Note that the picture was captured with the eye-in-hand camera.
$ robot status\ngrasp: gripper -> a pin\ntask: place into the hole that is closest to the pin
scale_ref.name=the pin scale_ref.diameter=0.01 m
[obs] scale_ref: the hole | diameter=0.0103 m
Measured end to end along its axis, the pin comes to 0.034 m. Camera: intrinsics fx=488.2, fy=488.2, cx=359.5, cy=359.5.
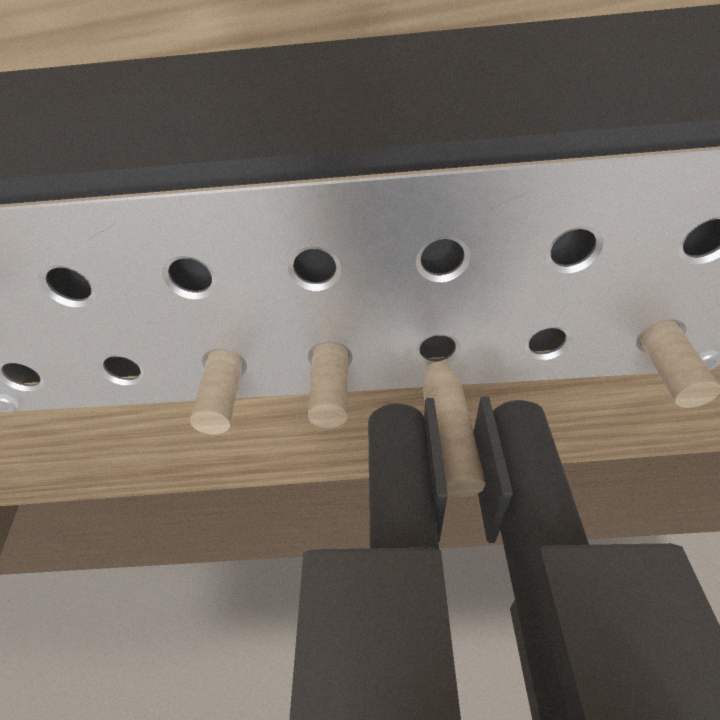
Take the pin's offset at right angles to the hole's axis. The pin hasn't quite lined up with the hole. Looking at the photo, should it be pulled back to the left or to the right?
It should be pulled back to the right.
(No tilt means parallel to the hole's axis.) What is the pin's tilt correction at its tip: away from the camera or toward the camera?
The tip needs 6° away from the camera.
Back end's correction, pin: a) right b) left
b
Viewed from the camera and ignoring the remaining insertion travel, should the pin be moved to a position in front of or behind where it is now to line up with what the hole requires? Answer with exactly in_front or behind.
behind
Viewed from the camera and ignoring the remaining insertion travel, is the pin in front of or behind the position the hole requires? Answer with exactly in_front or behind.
in_front
